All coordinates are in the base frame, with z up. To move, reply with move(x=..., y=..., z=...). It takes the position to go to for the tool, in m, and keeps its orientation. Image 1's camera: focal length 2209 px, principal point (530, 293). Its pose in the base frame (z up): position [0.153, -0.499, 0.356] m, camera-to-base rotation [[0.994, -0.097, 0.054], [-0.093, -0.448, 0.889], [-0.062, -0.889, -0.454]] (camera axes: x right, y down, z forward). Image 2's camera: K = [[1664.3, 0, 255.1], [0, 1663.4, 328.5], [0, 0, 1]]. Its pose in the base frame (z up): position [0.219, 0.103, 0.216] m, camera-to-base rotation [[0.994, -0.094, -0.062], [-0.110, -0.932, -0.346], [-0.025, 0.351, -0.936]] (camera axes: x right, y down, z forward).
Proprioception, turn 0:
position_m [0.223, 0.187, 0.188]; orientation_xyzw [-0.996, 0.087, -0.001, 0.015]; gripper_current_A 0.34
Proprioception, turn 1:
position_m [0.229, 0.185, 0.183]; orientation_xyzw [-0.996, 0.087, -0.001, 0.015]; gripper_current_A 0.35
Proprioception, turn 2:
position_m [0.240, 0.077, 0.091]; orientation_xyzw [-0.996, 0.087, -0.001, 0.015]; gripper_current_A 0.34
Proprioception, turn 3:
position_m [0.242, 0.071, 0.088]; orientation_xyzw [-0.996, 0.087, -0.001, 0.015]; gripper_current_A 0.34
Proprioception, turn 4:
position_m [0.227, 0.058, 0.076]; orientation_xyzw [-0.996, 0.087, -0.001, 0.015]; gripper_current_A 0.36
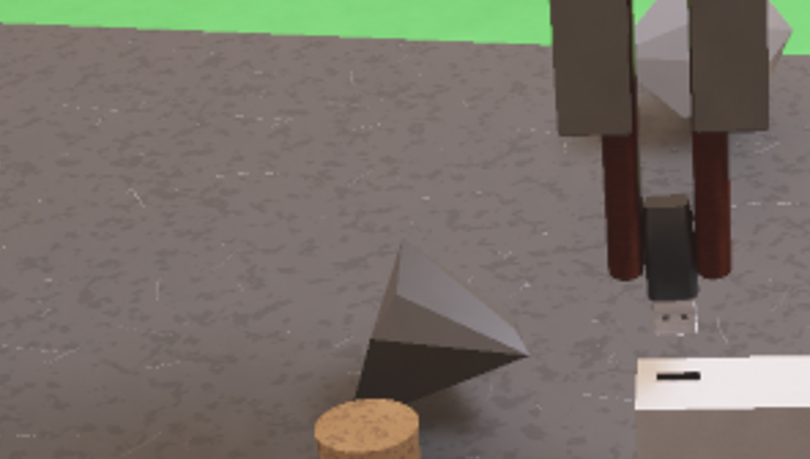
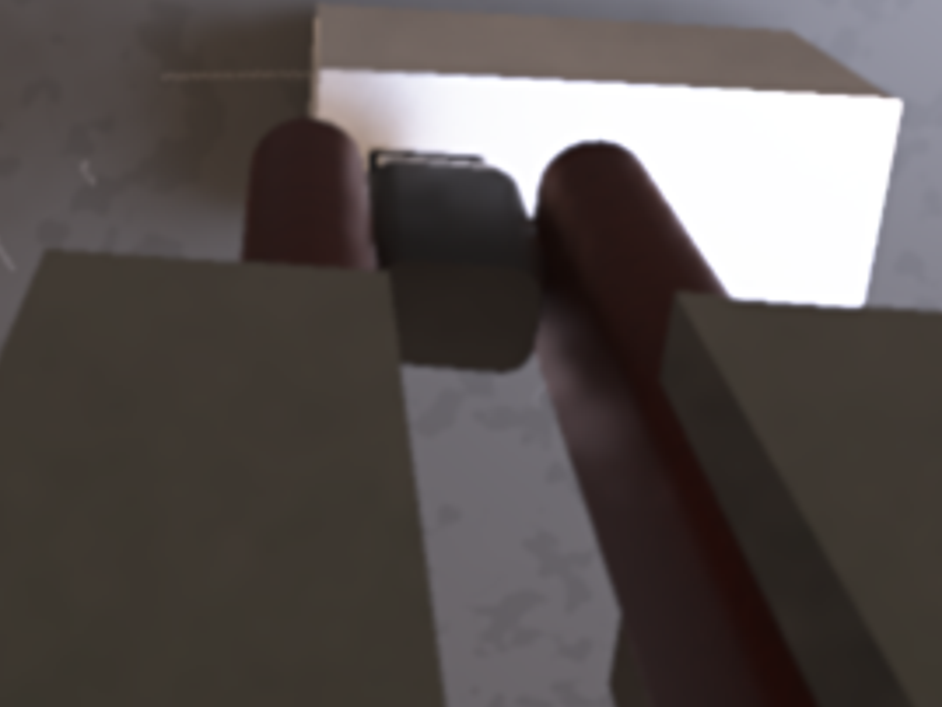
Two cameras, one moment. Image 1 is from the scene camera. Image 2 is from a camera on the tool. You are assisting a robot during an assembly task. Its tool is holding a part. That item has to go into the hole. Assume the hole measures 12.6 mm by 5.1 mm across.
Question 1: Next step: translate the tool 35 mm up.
move(x=0.227, y=0.058, z=0.111)
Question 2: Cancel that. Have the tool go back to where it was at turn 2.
move(x=0.240, y=0.077, z=0.091)
